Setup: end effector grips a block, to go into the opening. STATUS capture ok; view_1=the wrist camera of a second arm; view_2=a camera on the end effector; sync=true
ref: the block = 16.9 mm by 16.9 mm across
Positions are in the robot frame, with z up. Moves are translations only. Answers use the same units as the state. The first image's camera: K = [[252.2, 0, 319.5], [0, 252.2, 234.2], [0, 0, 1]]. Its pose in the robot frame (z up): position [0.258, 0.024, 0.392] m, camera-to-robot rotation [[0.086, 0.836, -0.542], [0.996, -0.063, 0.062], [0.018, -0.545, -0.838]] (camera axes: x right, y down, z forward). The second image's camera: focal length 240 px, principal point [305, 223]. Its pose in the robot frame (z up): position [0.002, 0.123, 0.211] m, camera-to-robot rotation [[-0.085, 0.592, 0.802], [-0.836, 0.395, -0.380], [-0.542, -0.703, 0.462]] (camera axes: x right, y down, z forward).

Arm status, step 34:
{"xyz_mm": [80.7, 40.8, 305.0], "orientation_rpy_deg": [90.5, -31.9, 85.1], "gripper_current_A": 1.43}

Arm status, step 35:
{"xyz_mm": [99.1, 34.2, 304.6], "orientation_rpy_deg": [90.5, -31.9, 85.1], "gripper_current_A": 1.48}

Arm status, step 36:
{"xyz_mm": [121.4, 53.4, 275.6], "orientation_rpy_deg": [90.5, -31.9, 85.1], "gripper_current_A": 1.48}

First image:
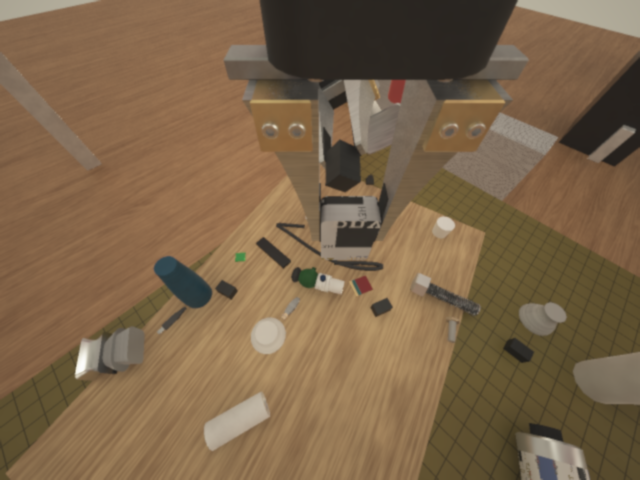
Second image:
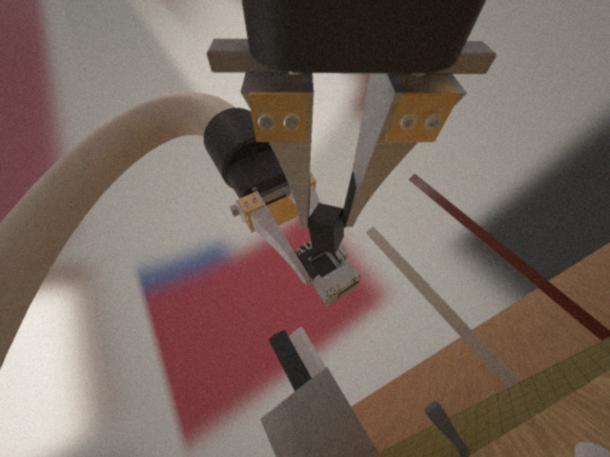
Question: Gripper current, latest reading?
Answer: 1.48 A
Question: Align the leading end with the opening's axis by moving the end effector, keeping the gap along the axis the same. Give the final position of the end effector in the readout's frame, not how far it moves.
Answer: [121.4, 54.4, 275.0]
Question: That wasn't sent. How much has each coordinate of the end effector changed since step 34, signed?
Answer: [40.7, 12.6, -29.4]
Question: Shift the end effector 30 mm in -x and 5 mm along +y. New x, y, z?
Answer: [91.4, 58.4, 275.6]
